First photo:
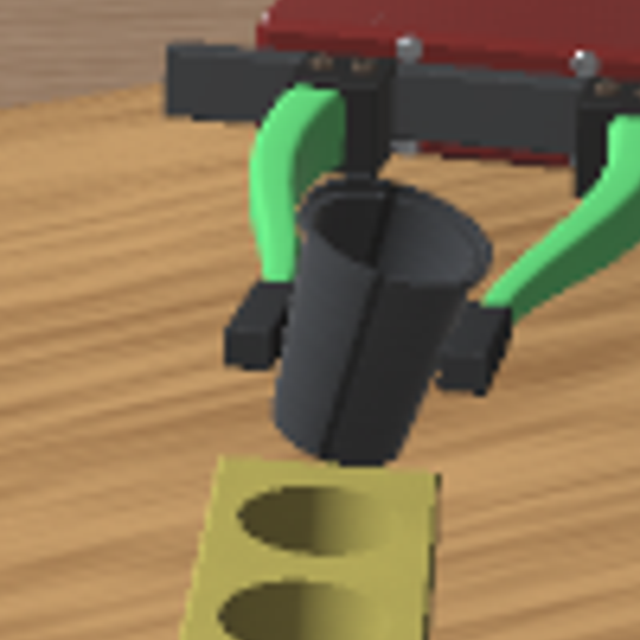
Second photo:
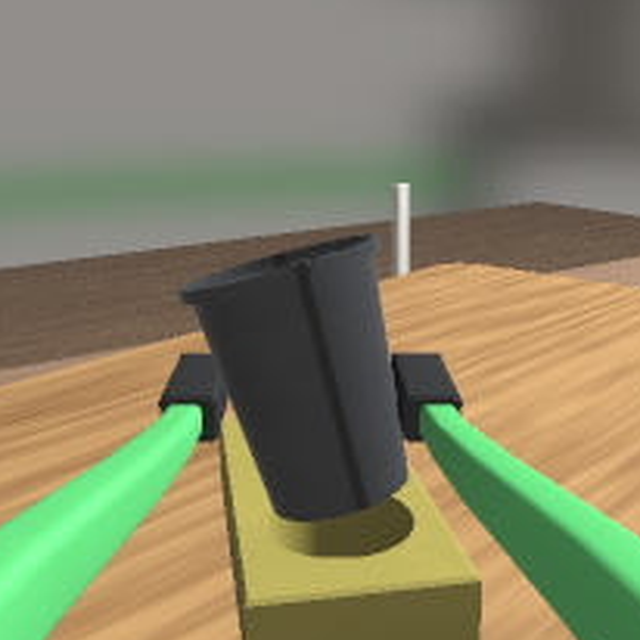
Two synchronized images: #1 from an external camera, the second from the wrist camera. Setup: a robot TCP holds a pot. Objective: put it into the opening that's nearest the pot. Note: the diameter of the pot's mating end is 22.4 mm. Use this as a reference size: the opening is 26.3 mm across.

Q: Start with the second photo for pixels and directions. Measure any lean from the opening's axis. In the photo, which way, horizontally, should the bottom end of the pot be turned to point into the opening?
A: Left

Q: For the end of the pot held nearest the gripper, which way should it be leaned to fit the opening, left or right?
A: right

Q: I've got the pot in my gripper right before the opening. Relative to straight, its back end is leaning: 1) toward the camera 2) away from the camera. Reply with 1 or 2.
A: 2

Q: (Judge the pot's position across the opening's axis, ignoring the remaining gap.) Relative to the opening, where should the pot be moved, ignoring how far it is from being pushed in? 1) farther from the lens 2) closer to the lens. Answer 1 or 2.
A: 1
